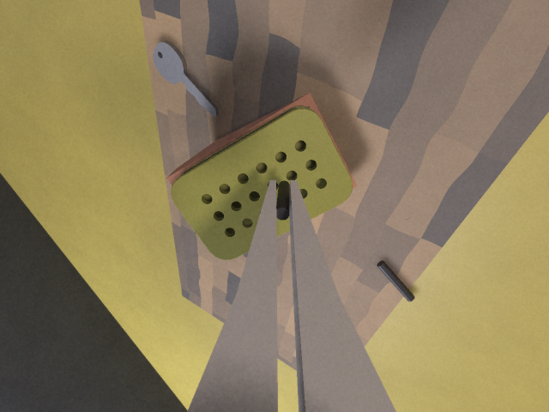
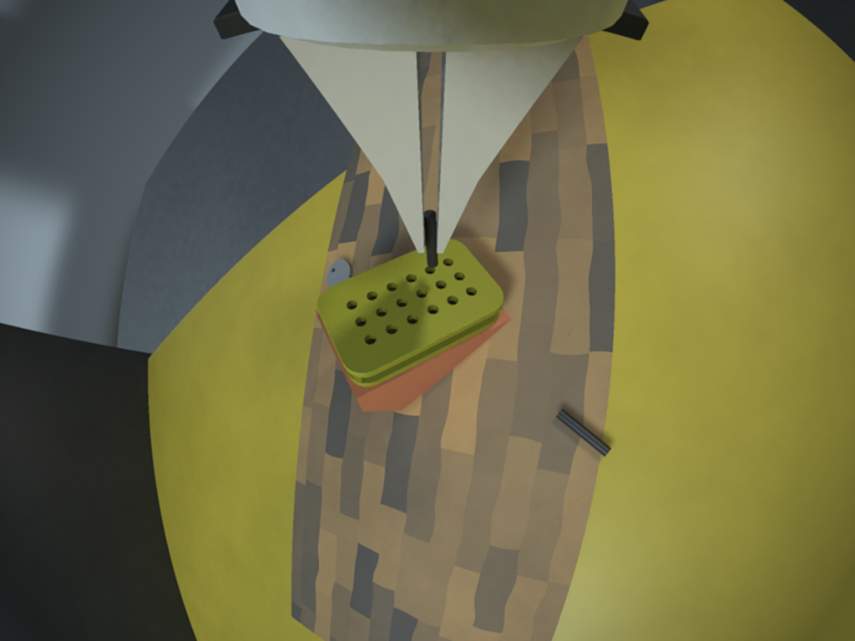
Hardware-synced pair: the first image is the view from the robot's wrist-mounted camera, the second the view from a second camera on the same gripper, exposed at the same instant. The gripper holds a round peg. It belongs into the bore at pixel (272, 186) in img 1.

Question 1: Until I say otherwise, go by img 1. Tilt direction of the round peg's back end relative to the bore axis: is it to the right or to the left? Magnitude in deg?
left, 2.6°
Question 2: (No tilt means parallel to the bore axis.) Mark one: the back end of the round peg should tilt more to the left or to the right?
right
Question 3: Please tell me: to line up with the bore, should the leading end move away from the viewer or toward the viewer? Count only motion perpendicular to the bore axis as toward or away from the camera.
away
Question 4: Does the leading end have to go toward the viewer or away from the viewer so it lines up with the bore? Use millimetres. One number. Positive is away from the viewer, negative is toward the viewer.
5.6
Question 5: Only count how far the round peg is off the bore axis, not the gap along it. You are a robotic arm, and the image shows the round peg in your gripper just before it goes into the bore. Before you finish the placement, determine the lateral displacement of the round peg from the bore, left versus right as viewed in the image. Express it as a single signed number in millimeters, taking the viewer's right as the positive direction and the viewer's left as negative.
+5.8 mm
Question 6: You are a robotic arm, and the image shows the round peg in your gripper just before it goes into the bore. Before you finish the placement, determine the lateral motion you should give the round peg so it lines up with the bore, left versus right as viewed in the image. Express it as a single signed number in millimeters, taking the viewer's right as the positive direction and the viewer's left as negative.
-5.8 mm
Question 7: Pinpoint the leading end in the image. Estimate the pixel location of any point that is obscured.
[284, 186]
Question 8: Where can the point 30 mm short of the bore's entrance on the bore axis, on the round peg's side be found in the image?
[272, 206]
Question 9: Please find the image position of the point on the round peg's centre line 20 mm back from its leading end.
[283, 201]
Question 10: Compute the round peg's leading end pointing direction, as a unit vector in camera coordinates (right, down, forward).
[0.05, -0.39, 0.92]
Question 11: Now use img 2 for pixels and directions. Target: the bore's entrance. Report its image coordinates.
[421, 293]
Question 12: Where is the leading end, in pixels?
[432, 263]
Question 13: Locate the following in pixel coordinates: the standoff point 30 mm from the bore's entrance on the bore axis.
[420, 254]
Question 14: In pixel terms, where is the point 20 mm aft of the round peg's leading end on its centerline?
[431, 235]
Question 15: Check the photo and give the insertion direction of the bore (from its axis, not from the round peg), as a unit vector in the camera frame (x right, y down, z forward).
[0.00, 0.53, 0.85]
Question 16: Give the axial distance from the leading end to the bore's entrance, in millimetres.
17.2 mm
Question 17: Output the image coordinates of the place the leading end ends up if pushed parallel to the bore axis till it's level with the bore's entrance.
[432, 284]
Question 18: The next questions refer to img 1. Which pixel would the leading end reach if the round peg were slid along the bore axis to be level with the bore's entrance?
[283, 176]
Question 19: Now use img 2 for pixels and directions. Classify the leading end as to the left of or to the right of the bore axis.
right
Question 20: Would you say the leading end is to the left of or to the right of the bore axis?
right
